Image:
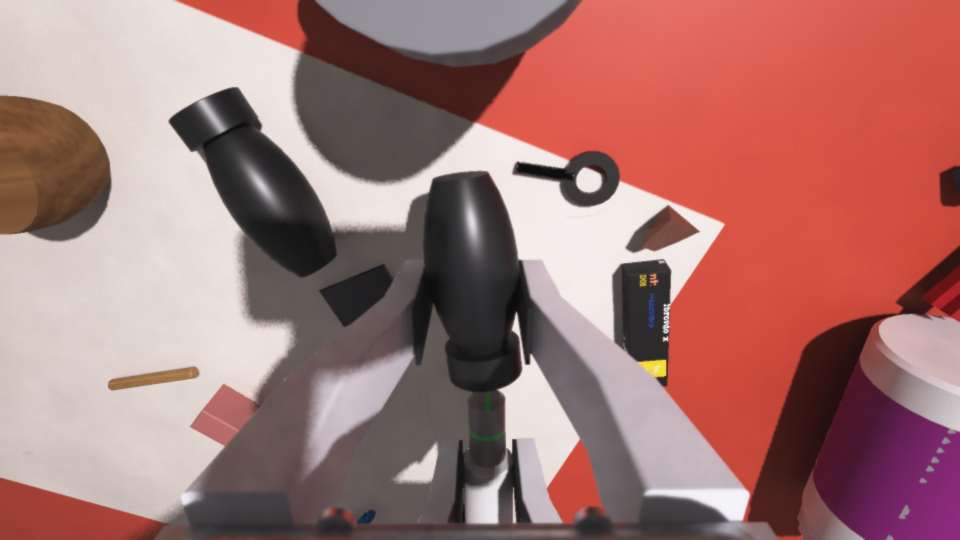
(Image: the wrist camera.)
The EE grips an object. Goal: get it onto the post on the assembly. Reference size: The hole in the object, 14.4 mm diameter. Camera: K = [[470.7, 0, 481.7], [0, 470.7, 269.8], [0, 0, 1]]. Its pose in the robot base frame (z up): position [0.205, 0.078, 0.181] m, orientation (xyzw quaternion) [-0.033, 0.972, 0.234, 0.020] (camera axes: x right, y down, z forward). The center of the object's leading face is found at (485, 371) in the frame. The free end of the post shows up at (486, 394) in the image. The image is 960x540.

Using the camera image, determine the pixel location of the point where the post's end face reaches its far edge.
(486, 386)

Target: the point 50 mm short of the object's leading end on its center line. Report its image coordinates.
(468, 234)

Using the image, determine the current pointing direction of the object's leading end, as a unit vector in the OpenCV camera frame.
[0.11, 0.94, 0.32]

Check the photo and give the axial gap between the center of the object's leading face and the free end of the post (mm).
11.9 mm

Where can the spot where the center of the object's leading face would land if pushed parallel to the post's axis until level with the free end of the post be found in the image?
(486, 399)

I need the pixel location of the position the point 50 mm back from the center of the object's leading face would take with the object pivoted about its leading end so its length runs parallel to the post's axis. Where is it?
(482, 235)

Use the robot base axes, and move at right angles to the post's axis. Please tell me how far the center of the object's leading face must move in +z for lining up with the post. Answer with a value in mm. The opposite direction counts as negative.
-2.8

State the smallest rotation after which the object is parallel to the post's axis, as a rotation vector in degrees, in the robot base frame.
[-2, 0, -5]

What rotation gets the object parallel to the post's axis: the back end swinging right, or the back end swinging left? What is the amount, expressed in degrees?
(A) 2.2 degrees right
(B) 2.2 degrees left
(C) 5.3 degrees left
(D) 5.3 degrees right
D

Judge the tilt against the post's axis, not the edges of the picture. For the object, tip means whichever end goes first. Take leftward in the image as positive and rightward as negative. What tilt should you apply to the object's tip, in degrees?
5.3°

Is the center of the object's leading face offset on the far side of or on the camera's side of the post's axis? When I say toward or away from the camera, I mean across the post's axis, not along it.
Camera's side

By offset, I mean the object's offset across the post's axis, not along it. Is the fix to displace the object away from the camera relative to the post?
Yes

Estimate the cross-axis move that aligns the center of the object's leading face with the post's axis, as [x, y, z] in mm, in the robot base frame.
[0.1, 0.3, -2.8]

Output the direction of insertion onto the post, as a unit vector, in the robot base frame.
[-0.08, 0.99, 0.09]

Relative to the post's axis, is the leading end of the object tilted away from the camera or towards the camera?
Towards

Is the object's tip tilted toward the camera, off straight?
Yes.
